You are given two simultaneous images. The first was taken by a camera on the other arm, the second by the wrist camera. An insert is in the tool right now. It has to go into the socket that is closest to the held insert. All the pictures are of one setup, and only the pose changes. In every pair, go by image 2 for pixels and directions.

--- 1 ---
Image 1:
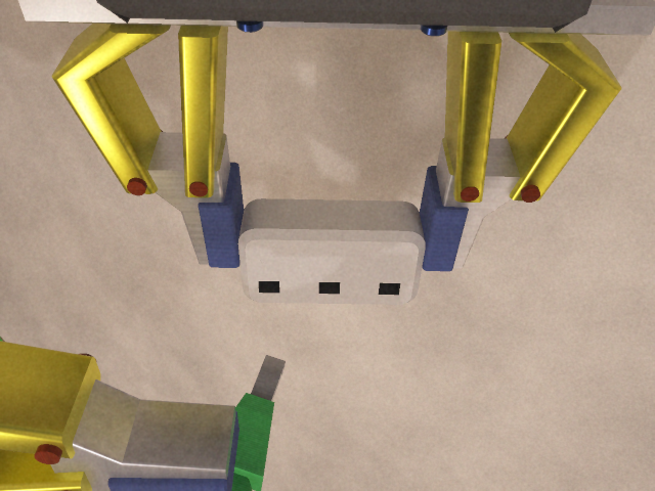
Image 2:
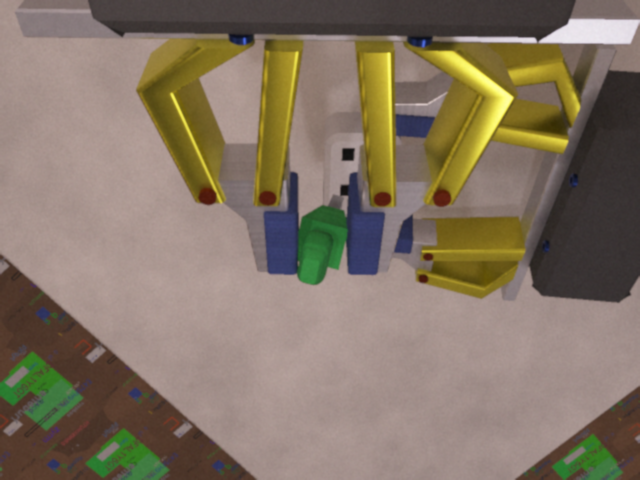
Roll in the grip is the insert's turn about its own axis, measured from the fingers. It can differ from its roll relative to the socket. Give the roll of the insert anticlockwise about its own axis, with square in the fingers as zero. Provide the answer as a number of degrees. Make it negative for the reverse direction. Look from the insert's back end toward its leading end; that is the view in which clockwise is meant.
-10.1
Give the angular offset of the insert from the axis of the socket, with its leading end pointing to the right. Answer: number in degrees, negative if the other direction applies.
10.3
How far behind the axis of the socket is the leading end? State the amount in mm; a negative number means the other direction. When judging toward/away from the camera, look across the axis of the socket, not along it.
2.9
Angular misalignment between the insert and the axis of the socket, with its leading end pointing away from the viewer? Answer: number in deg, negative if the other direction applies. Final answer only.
17.2

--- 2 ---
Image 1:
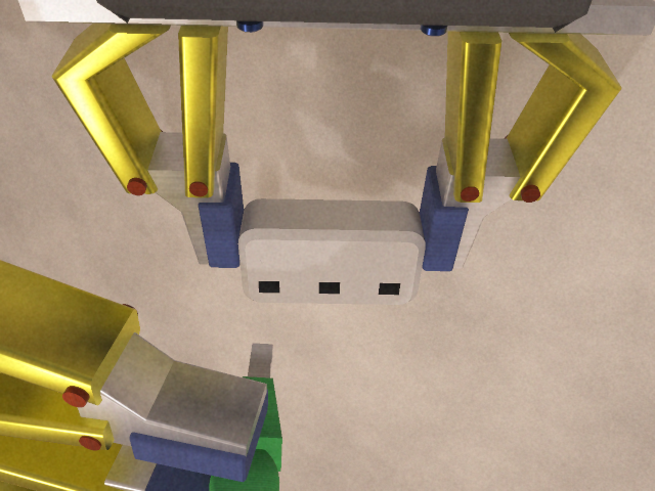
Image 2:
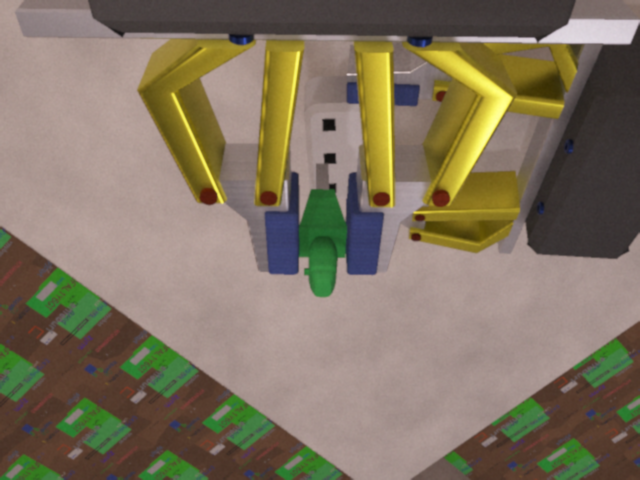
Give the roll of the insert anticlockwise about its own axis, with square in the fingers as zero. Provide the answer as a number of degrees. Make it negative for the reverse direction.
0.0
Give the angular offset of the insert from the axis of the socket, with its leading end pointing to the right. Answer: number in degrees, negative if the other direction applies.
0.6
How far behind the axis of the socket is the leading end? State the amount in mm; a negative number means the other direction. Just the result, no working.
-0.2
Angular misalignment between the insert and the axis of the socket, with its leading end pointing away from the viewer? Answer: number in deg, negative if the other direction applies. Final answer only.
1.0

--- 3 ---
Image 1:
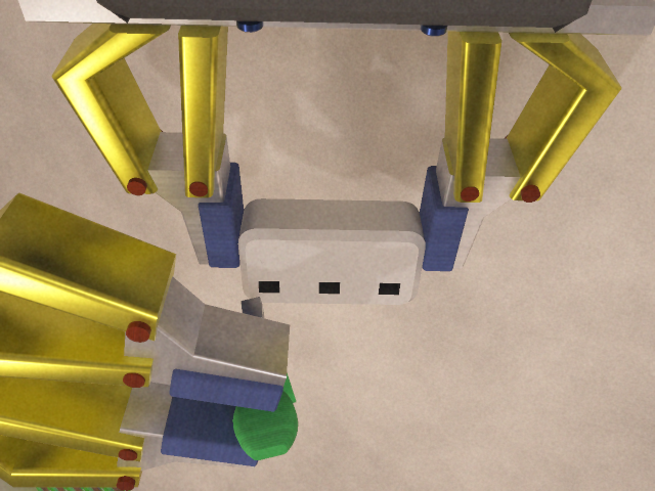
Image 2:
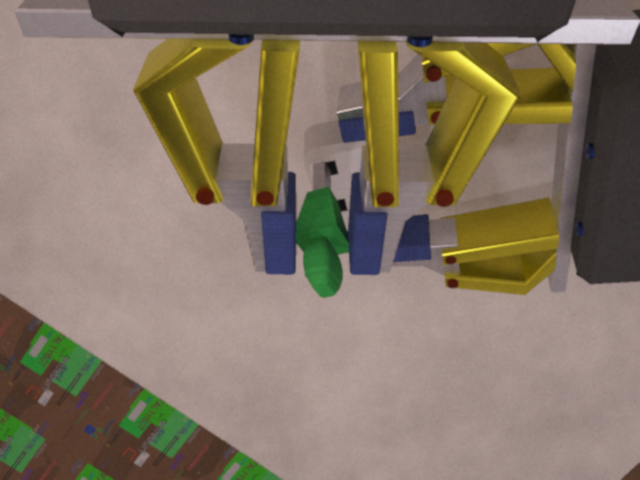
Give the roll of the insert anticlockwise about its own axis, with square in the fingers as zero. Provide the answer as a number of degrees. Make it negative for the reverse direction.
22.8
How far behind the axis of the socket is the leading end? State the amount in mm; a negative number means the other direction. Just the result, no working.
-4.2
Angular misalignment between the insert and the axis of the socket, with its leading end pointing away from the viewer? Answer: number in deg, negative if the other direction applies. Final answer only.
-10.6
